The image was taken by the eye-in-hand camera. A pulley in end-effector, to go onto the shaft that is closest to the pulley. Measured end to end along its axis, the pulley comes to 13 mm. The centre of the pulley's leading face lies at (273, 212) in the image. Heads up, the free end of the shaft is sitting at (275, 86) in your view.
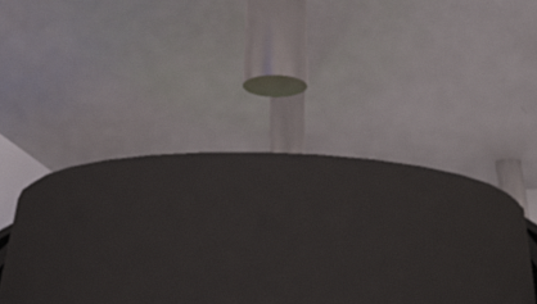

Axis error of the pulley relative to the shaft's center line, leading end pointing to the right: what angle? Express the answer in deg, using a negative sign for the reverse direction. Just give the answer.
1.2
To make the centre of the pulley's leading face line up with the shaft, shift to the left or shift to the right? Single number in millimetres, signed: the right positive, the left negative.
0
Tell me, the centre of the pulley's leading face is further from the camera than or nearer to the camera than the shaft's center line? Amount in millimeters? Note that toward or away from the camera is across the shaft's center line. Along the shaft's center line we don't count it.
8 mm further
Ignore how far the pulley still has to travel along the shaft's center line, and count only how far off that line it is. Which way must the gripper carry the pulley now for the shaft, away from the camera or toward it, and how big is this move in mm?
Toward the camera, 8 mm.
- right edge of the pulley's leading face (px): (510, 218)
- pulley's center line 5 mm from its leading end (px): (272, 257)
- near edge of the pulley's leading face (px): (275, 149)
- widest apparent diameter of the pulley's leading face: 501 px
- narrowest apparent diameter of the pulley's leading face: 95 px
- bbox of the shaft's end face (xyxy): [242, 75, 307, 97]
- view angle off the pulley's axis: 80.1°
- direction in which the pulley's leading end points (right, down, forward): [0.02, -0.89, 0.46]
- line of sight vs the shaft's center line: 70.1°
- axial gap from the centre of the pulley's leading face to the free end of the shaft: 12 mm
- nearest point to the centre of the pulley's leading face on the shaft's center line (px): (272, 197)
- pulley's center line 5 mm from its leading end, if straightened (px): (272, 257)
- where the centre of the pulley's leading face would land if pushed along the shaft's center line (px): (275, 109)
